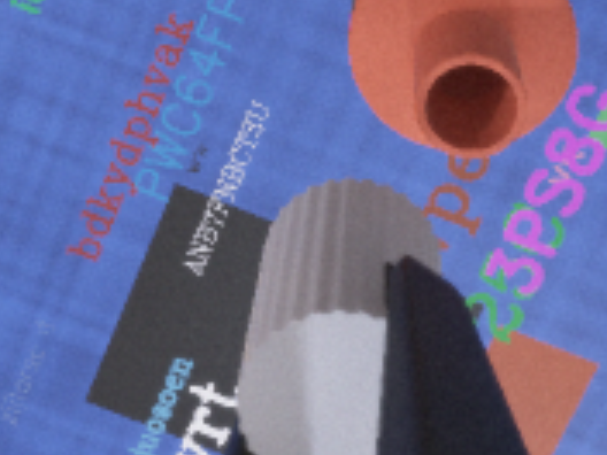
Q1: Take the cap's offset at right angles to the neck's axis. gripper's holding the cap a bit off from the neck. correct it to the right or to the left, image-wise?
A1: to the right

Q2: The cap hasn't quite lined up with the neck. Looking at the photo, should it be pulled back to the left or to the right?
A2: It should be pulled back to the right.

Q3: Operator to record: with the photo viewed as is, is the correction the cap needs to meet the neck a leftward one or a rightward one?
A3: Rightward

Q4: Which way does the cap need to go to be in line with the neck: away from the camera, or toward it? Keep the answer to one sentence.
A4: It needs to go toward the camera.
